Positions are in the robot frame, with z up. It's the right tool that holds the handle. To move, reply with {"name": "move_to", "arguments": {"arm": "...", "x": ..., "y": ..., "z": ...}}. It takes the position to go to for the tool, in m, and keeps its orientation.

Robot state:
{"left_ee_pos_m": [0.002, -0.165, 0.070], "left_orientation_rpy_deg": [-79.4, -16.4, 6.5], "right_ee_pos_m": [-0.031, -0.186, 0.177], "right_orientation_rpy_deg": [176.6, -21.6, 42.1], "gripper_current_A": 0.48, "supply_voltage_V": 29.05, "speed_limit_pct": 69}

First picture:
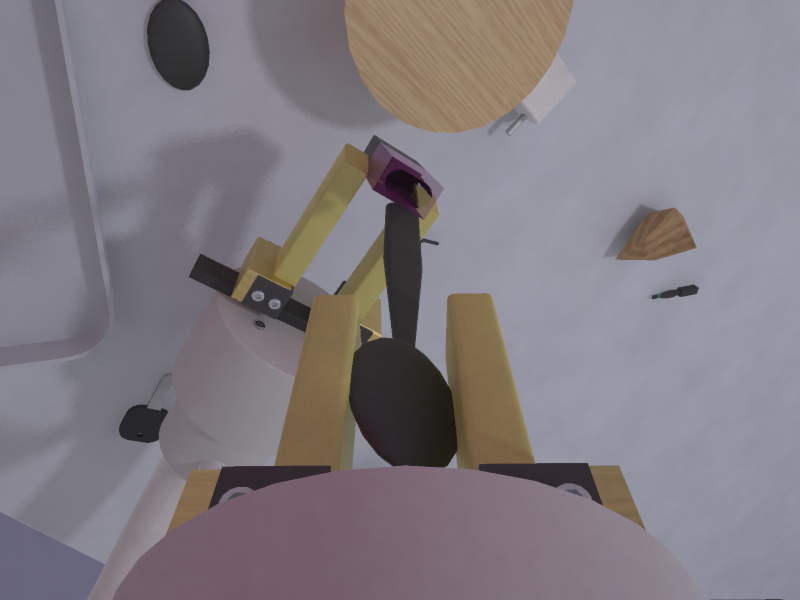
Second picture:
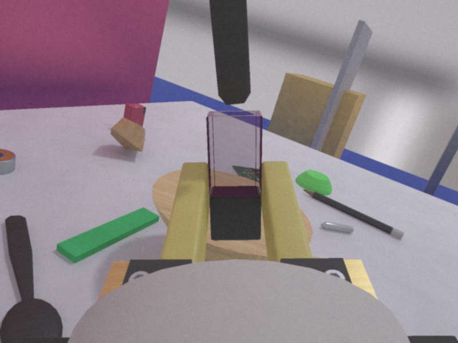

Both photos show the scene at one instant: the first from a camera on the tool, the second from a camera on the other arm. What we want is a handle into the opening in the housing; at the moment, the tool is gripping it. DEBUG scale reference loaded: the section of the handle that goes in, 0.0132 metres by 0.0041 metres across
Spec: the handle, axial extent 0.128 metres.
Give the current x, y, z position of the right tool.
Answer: [-0.031, -0.186, 0.177]
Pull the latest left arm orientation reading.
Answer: [-79.4, -16.4, 6.5]
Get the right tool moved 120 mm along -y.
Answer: {"name": "move_to", "arguments": {"arm": "right", "x": -0.031, "y": -0.306, "z": 0.177}}
